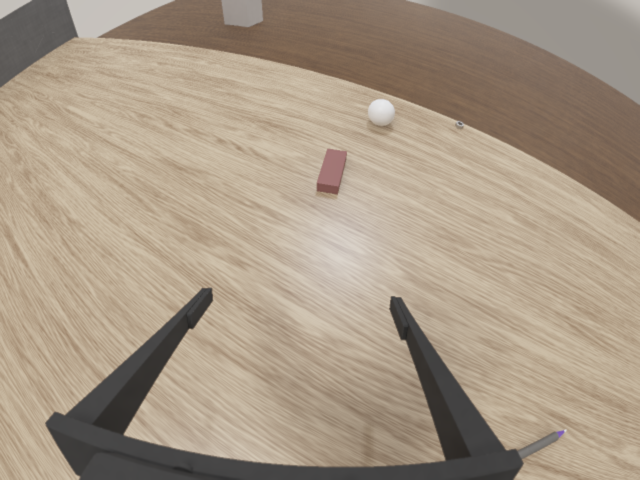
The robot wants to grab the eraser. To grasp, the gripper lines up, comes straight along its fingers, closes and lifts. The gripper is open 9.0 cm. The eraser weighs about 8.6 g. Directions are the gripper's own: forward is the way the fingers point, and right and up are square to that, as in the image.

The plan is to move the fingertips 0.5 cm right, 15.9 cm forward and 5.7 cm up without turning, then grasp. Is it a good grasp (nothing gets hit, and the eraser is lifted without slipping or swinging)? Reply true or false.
false
